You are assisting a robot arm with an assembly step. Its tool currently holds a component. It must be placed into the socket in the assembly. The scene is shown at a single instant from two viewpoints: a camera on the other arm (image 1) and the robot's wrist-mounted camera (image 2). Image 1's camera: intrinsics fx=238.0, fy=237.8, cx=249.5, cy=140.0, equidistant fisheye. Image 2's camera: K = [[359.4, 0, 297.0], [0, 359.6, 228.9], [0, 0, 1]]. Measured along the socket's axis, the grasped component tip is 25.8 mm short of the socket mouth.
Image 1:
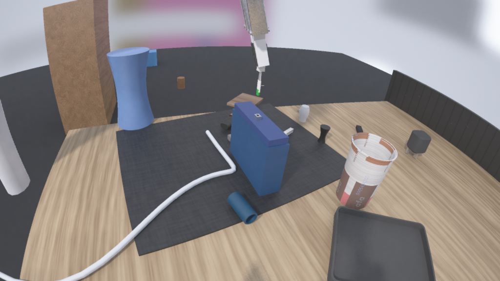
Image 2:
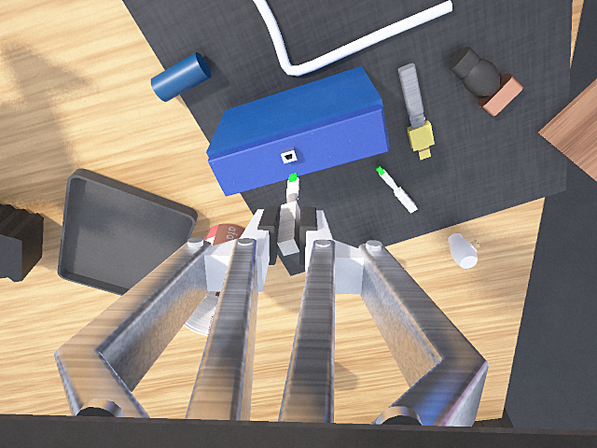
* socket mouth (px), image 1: (257, 115)
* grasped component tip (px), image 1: (257, 95)
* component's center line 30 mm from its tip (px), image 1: (260, 71)
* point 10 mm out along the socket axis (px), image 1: (258, 107)
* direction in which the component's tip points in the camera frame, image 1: [-0.08, 0.82, 0.56]
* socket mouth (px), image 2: (288, 157)
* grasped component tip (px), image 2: (293, 175)
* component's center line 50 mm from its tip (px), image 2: (289, 237)
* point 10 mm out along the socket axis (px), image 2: (288, 165)
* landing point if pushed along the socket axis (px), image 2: (293, 153)
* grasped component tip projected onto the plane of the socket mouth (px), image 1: (255, 114)
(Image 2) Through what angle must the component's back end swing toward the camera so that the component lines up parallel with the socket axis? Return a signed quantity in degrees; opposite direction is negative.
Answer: -1
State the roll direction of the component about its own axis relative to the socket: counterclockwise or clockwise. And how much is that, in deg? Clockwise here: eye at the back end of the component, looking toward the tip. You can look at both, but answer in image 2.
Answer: Unclear from this view: probably between 9° clockwise and 26° counterclockwise. A closer look or another angle would help.
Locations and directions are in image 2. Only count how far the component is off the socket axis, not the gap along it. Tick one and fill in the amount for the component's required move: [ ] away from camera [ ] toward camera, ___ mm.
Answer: Away from camera, 2.3 mm
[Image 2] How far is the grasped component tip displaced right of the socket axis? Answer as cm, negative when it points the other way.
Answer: +0.27
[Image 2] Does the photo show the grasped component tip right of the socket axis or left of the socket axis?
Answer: right
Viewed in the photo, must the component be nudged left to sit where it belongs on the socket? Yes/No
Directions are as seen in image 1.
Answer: No
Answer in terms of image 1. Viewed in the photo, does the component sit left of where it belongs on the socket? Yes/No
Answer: Yes
